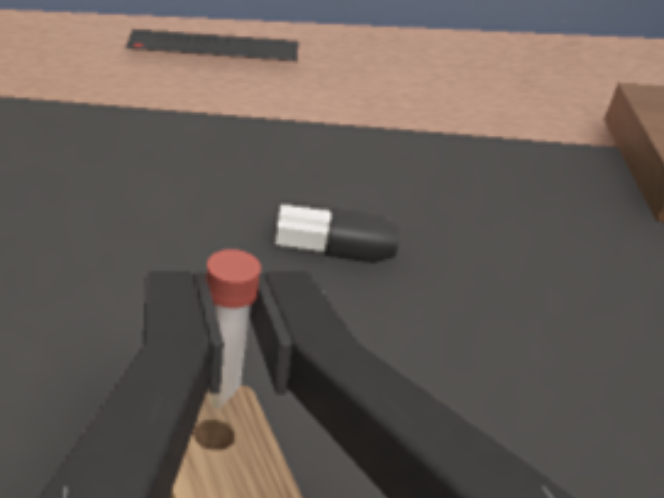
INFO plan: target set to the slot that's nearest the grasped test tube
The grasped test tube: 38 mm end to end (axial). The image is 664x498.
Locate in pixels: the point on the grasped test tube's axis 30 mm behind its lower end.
[230, 298]
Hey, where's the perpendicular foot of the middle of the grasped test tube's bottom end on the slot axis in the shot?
[217, 405]
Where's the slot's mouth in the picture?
[214, 434]
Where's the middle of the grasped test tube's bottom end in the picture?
[217, 405]
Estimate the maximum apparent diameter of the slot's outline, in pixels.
42 px
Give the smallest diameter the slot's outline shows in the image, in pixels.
31 px
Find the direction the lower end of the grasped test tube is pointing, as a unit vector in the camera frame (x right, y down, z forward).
[0.00, 0.77, 0.64]
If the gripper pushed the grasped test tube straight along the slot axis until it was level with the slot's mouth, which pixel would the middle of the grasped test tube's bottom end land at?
[214, 434]
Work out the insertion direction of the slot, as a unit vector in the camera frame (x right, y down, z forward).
[0.00, 0.77, 0.64]
